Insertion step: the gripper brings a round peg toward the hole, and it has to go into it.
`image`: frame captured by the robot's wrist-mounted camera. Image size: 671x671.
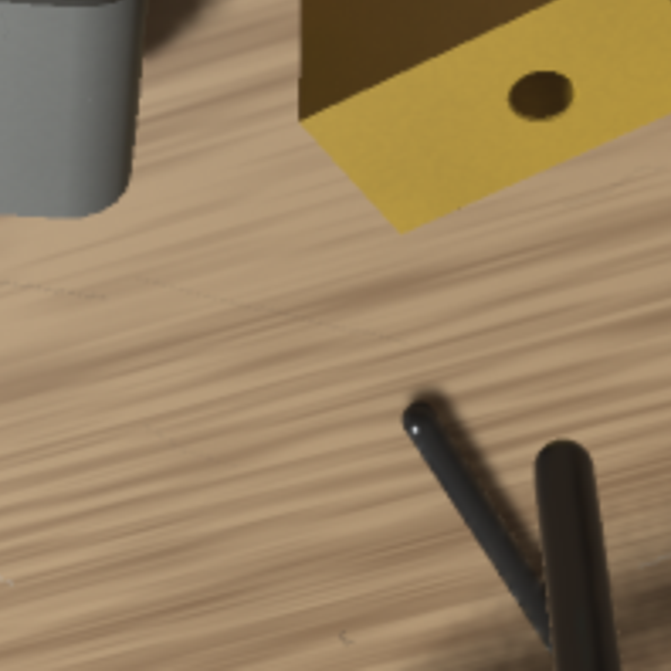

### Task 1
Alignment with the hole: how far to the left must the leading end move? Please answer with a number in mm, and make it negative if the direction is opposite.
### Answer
-2.3
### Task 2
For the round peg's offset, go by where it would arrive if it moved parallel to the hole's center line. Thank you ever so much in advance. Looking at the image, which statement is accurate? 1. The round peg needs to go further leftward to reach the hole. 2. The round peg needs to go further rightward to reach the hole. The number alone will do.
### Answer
2
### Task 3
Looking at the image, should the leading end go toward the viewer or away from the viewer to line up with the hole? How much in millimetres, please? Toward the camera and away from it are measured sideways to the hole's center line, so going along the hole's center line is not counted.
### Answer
toward, 1.4 mm
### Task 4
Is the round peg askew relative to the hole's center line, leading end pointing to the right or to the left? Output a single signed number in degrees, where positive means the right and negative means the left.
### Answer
0
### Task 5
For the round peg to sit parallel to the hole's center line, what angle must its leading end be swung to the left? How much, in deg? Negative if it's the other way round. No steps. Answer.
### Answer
0
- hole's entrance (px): (542, 96)
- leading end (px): (560, 445)
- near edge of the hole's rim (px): (539, 72)
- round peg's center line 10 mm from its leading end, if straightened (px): (576, 568)
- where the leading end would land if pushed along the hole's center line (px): (518, 111)
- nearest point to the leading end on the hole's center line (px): (590, 429)
